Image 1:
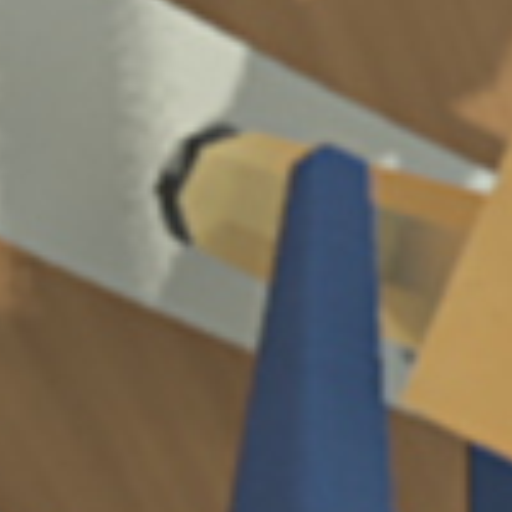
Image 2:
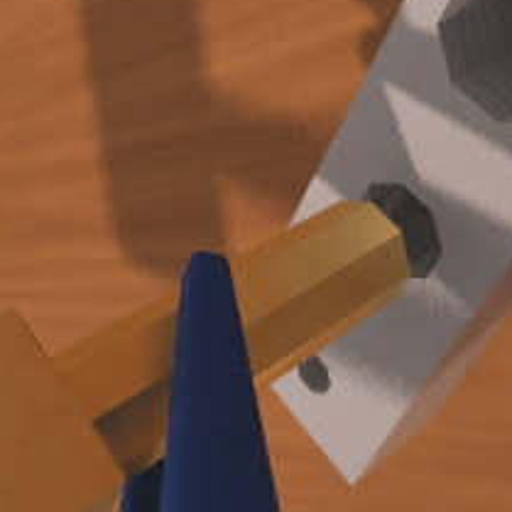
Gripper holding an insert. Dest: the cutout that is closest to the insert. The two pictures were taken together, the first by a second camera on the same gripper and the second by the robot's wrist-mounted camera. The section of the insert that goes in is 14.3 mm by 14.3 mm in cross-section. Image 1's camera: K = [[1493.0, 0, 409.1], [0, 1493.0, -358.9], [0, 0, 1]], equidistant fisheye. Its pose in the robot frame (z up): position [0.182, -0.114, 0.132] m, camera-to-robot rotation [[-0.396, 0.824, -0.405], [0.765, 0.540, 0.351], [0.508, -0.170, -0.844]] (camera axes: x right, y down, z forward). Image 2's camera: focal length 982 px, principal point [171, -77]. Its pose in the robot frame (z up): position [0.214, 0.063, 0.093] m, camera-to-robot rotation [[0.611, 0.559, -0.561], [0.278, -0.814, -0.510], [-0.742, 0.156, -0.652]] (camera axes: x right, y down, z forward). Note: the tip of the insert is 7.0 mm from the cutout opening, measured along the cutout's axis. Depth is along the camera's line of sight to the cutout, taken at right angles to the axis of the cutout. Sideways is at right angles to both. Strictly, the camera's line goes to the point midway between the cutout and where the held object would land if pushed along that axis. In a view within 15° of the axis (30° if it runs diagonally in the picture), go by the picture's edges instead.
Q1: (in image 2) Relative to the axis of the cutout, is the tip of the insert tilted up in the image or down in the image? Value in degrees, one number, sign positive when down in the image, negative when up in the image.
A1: 0
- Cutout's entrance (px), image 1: [218, 190]
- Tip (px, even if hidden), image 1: [243, 199]
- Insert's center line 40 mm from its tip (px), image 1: [437, 270]
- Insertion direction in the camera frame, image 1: [-0.51, 0.17, 0.84]
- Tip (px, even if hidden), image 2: [369, 247]
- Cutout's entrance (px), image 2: [398, 230]
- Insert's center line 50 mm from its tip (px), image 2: [103, 409]
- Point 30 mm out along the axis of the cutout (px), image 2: [264, 311]
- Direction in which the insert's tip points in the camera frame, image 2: [0.74, -0.16, 0.65]
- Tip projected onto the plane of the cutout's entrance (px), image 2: [397, 230]
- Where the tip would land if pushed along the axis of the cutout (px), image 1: [217, 189]
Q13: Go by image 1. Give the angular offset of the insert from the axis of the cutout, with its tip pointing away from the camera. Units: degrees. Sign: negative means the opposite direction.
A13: 0
